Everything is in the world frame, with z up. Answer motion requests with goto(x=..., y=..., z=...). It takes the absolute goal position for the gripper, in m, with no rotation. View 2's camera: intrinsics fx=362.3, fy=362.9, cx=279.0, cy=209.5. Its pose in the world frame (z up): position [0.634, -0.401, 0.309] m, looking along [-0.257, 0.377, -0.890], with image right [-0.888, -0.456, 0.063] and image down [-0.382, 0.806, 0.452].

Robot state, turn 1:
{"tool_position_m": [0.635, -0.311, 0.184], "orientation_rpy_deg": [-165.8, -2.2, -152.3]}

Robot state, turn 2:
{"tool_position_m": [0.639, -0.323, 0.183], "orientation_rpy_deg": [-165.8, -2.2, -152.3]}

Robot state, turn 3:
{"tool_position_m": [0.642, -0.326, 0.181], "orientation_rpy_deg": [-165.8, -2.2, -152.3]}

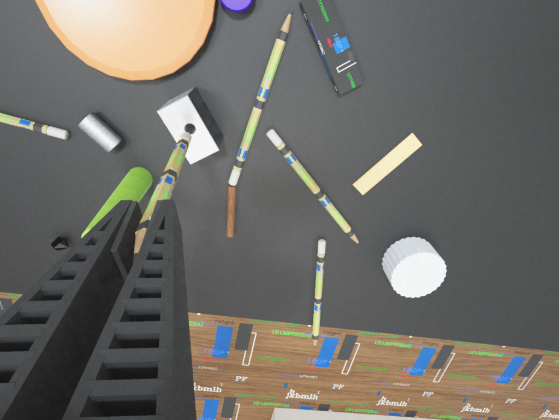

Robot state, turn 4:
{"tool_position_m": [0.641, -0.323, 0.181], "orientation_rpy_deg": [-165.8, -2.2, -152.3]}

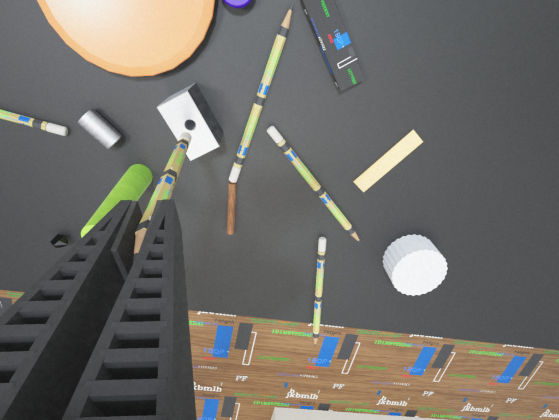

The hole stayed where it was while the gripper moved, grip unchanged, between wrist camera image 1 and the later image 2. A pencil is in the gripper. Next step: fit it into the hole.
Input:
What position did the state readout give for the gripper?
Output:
[0.641, -0.323, 0.181]
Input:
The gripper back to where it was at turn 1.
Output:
goto(x=0.635, y=-0.311, z=0.184)
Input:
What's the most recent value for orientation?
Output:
[-165.8, -2.2, -152.3]
